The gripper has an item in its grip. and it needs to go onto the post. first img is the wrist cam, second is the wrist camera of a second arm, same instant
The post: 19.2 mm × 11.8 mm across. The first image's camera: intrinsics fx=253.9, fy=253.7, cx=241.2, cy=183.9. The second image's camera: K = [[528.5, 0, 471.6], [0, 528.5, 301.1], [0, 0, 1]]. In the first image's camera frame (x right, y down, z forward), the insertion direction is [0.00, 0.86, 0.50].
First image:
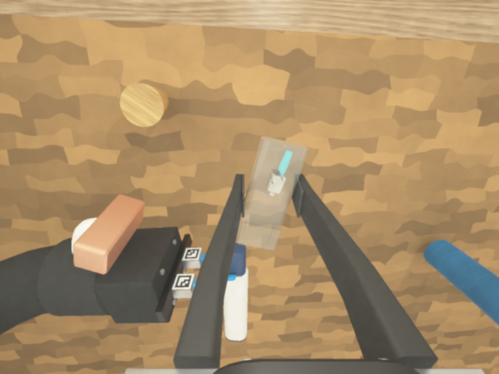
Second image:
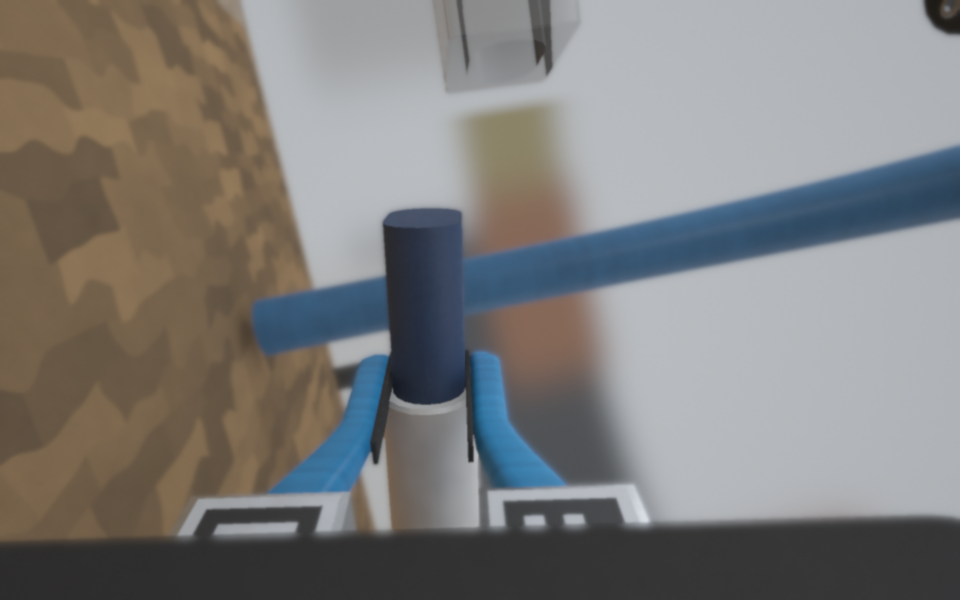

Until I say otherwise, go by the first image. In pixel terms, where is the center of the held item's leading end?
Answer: (255, 238)

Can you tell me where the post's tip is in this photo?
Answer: (234, 247)

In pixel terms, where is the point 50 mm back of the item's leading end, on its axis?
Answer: (274, 176)

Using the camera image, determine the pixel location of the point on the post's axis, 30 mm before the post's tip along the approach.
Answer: (234, 218)

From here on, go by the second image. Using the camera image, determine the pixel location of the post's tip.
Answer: (423, 216)

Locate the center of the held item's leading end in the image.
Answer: (504, 63)

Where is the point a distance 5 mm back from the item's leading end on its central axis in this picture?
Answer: (500, 33)

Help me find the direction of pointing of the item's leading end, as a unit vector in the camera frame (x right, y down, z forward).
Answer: [0.14, 0.99, 0.10]

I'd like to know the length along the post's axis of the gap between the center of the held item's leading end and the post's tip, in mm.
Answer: 23.1 mm

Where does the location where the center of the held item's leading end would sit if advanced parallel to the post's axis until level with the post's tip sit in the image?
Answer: (503, 200)

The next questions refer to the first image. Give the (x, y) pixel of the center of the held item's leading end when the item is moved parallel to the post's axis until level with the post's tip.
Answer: (254, 261)

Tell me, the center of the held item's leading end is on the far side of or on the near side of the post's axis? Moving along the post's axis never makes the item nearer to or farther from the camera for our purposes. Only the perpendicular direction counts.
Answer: near side

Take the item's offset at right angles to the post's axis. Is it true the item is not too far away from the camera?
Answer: Yes

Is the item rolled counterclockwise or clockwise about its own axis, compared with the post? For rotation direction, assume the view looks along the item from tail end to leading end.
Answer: counterclockwise

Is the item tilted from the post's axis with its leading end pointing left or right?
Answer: left

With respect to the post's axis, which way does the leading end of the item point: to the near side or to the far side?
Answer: near side

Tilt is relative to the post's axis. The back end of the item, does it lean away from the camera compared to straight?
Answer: Yes

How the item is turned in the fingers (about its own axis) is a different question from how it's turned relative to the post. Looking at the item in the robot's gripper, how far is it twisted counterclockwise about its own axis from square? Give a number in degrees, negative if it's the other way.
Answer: 1
